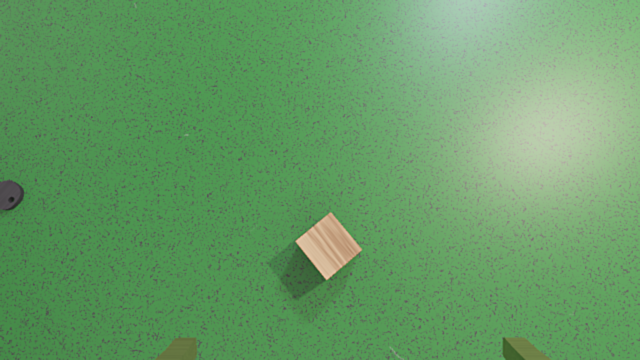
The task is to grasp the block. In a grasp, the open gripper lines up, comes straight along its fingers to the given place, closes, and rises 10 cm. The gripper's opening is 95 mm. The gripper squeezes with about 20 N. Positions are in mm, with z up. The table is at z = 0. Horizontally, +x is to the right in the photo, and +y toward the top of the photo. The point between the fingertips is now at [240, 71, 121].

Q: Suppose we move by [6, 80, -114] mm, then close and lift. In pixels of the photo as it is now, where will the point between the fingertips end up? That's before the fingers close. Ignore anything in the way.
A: [347, 180]

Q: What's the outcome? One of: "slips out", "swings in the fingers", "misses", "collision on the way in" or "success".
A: misses

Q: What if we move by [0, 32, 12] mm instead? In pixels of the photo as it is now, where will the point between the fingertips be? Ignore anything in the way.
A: [348, 237]
